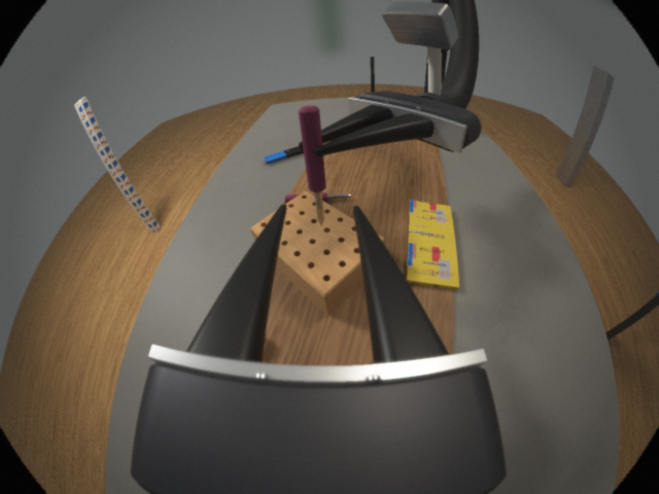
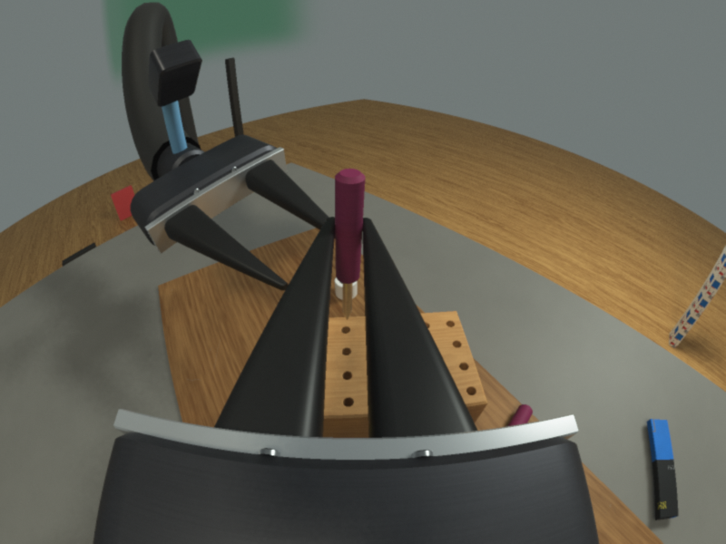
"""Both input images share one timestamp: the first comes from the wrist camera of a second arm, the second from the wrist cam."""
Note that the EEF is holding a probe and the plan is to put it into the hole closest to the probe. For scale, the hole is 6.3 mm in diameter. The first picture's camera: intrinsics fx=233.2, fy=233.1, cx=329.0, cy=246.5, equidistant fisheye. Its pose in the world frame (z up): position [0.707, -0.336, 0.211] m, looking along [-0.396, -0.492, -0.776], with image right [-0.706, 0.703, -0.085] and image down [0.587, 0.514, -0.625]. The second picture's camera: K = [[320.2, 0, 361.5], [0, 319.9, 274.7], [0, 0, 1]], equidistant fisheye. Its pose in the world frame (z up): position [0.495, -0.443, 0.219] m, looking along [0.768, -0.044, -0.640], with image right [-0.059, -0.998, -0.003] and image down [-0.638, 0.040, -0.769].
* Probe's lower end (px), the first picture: [321, 226]
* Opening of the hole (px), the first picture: [326, 252]
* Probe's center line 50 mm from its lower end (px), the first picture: [315, 171]
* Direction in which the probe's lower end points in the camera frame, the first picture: [0.06, 0.69, 0.72]
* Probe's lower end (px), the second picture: [347, 319]
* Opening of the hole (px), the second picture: [346, 351]
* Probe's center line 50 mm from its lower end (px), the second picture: [348, 256]
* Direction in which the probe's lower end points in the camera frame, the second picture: [-0.04, 0.72, 0.69]
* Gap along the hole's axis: 32.6 mm
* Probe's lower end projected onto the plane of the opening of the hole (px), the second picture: [348, 351]
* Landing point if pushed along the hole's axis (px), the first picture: [325, 250]
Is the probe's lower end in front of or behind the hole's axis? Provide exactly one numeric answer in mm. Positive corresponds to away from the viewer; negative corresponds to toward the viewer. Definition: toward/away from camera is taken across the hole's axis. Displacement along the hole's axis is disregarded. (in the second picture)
-0.2
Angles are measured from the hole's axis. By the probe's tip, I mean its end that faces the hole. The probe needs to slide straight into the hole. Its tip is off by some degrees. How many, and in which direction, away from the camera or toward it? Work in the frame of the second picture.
4 degrees, away from the camera.
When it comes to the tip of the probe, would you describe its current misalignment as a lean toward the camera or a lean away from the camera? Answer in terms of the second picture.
Away
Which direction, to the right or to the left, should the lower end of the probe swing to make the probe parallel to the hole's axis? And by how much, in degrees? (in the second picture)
Right, 2°
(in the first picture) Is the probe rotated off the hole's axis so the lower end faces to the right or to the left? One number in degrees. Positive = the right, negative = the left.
-2
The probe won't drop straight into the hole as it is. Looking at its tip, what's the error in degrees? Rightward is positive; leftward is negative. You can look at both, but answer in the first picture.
-2°
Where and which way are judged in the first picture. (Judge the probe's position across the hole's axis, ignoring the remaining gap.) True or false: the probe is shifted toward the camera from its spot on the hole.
False
